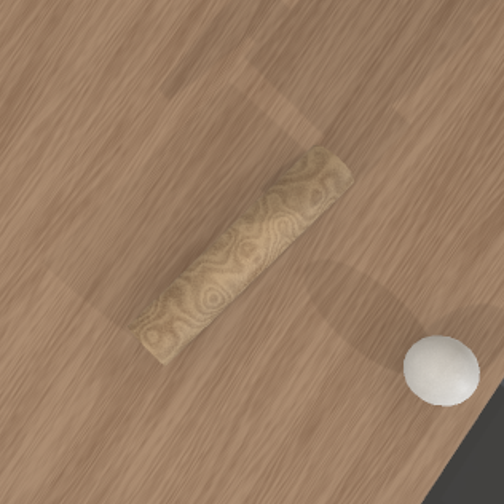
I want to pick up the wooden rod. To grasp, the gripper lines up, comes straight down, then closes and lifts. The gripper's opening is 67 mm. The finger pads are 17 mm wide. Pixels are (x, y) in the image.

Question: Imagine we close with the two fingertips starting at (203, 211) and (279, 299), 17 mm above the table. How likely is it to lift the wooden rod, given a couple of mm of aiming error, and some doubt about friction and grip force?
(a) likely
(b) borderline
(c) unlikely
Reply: b
